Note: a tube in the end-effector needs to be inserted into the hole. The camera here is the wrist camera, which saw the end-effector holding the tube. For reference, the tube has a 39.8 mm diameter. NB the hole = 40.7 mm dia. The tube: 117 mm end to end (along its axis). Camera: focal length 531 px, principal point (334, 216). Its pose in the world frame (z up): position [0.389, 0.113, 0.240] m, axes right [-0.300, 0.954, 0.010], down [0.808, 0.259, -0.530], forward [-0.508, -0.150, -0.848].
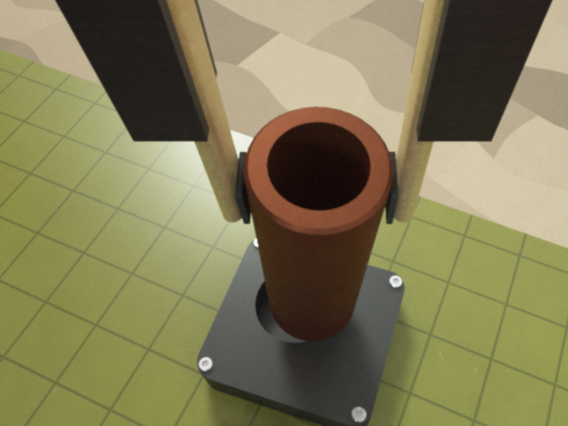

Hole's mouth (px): (296, 302)
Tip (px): (312, 298)
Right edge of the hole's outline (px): (337, 298)
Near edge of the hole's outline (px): (300, 342)
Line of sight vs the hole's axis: 23.1 deg
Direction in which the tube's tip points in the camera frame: [-0.05, 0.44, 0.90]
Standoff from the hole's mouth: 15.5 mm
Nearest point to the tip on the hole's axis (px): (295, 289)
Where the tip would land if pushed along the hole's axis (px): (313, 311)
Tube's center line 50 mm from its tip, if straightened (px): (309, 246)
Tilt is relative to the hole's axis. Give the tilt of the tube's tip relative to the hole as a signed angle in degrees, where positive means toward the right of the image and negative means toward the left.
-1.7°
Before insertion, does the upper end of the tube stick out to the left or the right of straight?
right
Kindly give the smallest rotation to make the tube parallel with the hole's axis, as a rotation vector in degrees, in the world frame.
[4, -5, 0]
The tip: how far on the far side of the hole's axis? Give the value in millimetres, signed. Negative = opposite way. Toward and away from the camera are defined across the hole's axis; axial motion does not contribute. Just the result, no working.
-5.5
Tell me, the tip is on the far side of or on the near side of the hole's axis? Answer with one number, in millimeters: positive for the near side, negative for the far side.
5.5
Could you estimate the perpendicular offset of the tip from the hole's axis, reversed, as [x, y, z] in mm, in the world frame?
[-1.9, -9.3, 0.0]
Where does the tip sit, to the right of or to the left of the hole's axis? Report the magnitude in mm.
Right, 7.7 mm
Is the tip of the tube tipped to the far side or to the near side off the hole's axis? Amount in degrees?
Far side, 6.1 deg
